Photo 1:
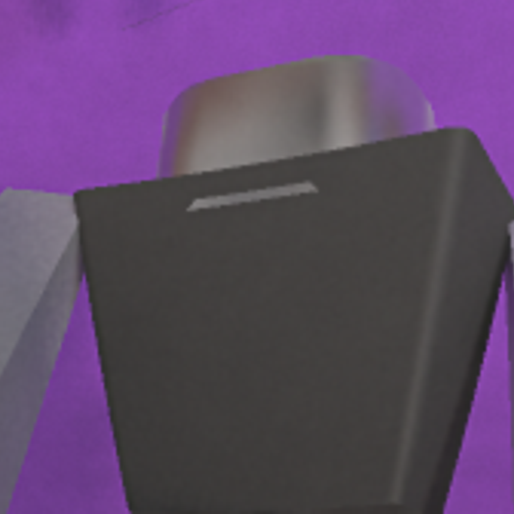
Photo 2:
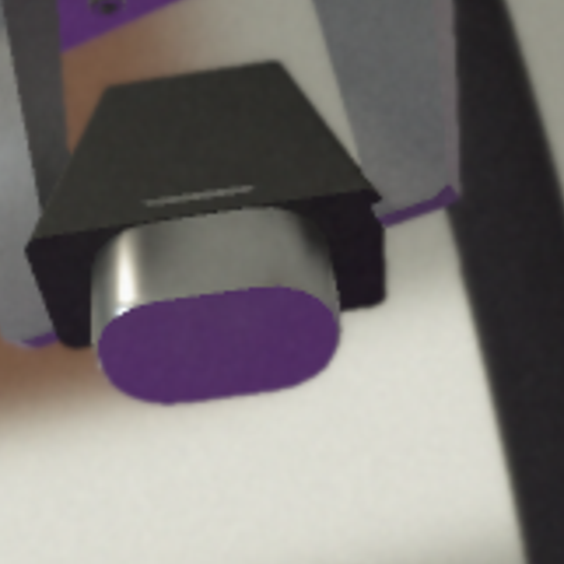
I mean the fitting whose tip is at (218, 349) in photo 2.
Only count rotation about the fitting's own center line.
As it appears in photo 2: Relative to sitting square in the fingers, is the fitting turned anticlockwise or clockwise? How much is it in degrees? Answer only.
19° clockwise
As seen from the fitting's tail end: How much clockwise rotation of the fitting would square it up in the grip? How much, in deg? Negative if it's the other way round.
19
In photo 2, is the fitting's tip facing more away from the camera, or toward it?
Toward
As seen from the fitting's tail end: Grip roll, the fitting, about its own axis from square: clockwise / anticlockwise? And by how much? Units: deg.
19° anticlockwise
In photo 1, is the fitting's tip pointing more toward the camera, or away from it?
Away
